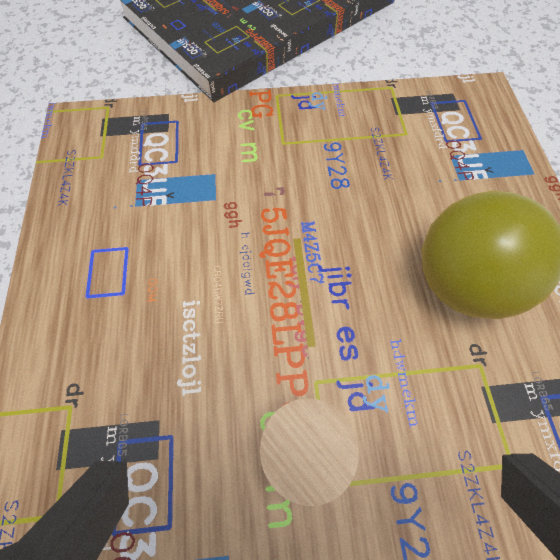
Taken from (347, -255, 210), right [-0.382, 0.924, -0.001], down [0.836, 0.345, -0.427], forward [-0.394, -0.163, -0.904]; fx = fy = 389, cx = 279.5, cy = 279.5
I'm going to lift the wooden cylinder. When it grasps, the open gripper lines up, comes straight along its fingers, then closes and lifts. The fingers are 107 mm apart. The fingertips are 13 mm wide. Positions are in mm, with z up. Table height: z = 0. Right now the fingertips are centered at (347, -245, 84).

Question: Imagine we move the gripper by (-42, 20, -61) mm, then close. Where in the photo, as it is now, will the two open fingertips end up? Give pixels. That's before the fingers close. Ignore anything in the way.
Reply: (260, 400) and (491, 396)

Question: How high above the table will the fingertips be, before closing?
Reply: 23 mm

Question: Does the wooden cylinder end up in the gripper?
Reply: No
